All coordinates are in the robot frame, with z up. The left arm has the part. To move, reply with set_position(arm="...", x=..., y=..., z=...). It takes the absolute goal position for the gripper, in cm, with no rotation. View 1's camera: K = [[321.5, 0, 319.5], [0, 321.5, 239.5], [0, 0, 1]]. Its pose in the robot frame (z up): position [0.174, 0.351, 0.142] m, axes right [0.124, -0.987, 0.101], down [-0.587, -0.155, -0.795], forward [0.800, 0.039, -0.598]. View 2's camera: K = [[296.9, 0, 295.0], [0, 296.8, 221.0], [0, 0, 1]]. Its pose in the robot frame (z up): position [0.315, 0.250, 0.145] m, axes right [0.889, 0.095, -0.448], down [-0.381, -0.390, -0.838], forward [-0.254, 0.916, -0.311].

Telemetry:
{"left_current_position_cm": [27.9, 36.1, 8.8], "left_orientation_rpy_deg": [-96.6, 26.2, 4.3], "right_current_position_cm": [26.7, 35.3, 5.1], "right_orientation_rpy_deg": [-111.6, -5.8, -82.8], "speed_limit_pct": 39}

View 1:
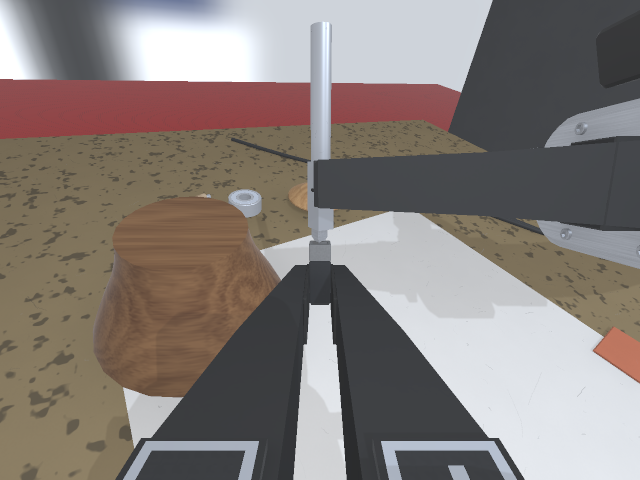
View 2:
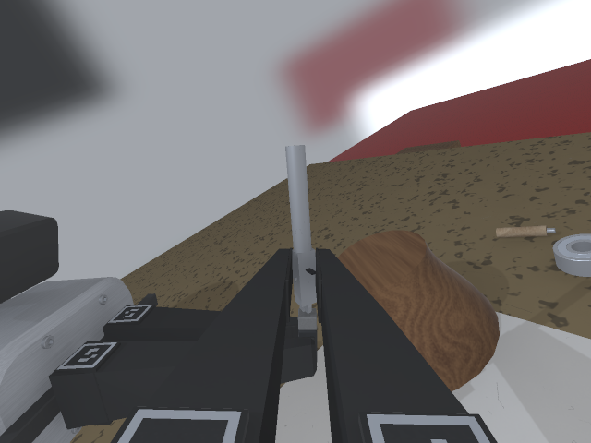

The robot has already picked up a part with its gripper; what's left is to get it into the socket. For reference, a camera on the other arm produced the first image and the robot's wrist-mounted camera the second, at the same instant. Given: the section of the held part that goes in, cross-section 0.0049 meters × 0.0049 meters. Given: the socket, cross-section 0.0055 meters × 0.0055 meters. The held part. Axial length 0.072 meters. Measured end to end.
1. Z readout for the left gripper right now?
8.8 cm
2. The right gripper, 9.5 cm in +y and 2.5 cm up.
set_position(arm="right", x=26.7, y=44.8, z=7.6)
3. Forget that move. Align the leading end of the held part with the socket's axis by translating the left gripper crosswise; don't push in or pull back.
set_position(arm="left", x=27.9, y=36.1, z=8.8)
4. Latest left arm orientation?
[-96.6, 26.2, 4.3]
